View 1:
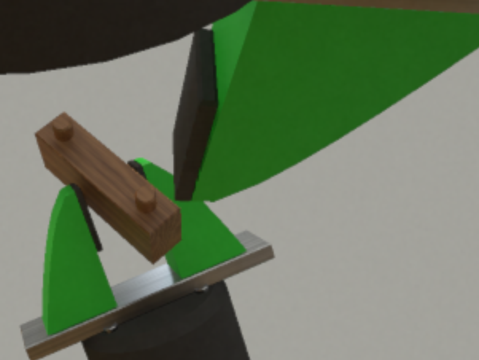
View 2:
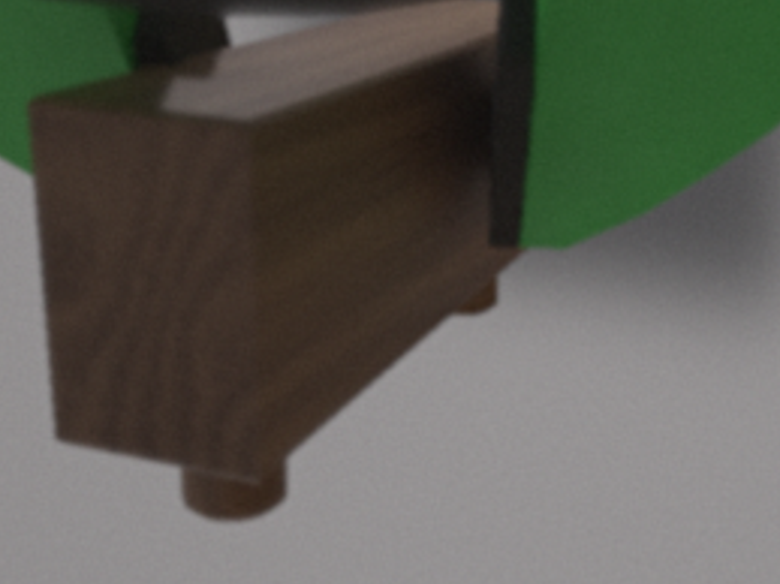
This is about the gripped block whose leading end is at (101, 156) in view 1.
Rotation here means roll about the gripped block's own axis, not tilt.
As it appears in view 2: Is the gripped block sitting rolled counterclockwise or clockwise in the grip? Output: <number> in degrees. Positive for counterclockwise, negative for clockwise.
-20

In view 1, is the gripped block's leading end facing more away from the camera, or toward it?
Toward

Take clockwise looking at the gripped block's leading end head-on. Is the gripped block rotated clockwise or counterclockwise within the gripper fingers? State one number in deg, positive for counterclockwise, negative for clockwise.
20
